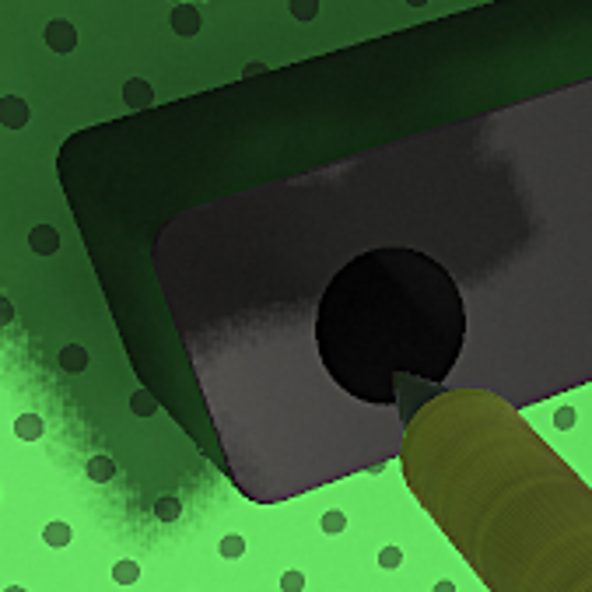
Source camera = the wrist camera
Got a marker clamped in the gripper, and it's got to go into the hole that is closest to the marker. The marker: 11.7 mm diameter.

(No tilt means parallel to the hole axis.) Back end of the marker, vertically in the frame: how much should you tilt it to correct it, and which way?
2.4°, up

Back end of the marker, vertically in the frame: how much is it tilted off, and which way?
2.4°, down

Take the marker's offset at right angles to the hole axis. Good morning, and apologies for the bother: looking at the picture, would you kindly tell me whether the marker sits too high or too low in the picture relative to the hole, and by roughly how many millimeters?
Too low, by 2 mm

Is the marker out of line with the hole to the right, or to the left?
left

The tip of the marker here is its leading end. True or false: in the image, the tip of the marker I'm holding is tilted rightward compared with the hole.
True

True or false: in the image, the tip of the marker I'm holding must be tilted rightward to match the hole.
False

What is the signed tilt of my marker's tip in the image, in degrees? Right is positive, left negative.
3.8°
